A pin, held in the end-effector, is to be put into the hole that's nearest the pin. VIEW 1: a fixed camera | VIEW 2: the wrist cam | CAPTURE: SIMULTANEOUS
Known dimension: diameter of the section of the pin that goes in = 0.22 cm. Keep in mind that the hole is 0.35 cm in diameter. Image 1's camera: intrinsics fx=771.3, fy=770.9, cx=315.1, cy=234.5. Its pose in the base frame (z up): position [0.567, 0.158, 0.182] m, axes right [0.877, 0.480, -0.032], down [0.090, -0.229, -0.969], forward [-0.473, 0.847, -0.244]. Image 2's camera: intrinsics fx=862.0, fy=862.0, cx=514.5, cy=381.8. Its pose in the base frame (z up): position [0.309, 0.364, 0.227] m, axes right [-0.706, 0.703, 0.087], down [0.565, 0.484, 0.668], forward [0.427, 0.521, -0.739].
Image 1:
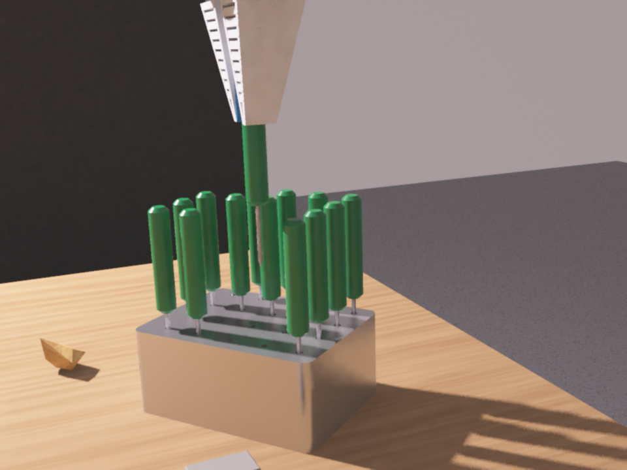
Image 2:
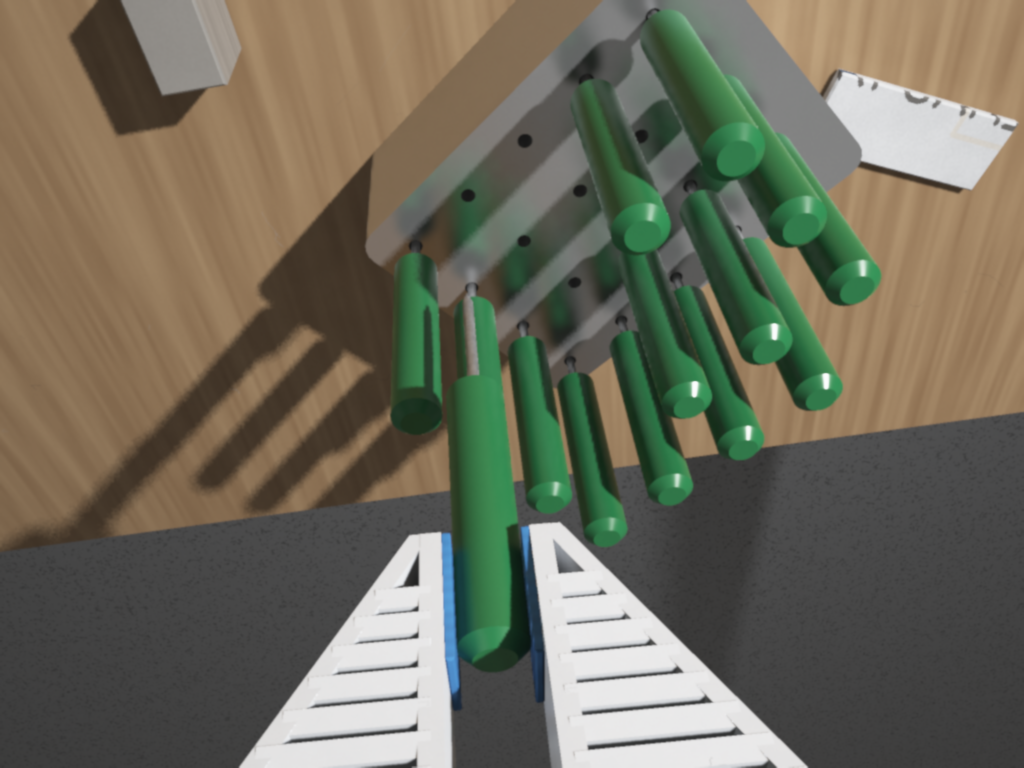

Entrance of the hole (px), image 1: (264, 346)
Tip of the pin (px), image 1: (261, 267)
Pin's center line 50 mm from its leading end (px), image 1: (255, 157)
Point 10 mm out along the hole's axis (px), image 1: (263, 325)
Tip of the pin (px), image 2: (466, 293)
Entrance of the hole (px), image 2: (468, 195)
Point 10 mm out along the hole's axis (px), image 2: (470, 217)
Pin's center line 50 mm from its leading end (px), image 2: (481, 476)
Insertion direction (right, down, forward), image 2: [-0.09, -0.67, 0.74]
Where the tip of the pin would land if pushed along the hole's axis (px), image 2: (459, 196)
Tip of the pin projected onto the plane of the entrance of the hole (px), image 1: (265, 347)

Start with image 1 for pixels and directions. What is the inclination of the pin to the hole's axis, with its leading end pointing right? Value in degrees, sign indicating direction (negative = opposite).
0
